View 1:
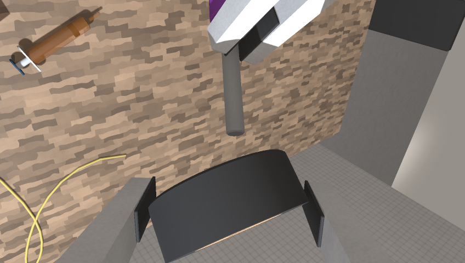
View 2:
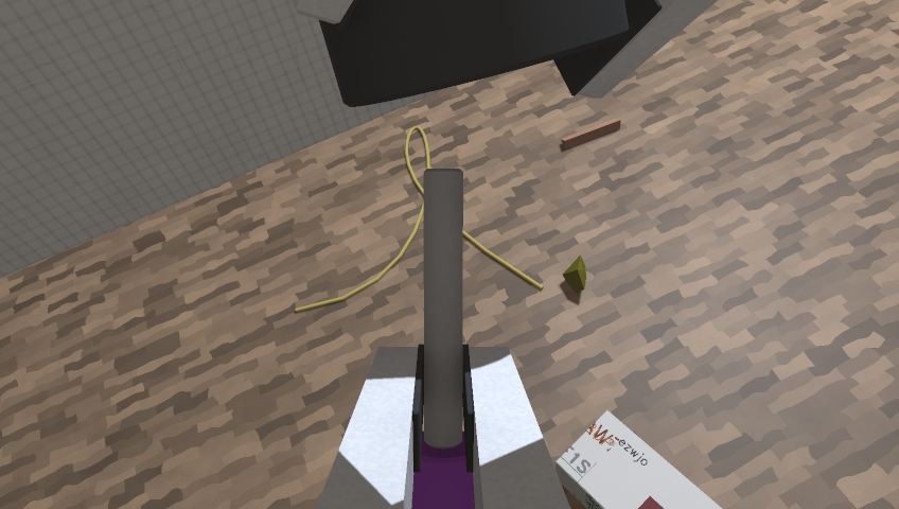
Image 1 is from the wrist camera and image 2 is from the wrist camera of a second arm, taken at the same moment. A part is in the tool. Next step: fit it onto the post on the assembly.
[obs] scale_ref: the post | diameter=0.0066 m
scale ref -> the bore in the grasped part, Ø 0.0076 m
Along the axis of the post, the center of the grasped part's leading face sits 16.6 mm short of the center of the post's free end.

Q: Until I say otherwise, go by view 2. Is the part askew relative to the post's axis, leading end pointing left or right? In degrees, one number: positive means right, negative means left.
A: 14

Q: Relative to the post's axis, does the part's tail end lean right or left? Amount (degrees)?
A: 14° left

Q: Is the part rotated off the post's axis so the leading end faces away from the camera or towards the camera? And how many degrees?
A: 13° away

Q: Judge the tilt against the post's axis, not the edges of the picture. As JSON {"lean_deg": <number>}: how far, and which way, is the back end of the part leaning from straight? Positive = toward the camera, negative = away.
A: {"lean_deg": 13}

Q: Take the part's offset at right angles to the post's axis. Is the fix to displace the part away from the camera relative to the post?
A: No

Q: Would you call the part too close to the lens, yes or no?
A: No

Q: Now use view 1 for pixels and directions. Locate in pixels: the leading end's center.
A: x=218, y=181

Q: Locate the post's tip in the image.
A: x=235, y=133

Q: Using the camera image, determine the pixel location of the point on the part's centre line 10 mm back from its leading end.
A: x=229, y=209

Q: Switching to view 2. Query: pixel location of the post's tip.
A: x=443, y=169

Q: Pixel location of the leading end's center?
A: x=482, y=70

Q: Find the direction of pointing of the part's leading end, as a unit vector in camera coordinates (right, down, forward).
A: [0.25, 0.92, 0.30]

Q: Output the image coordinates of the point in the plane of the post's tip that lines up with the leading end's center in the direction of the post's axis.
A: x=482, y=169

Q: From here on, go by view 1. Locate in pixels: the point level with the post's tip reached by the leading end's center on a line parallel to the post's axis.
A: x=216, y=133
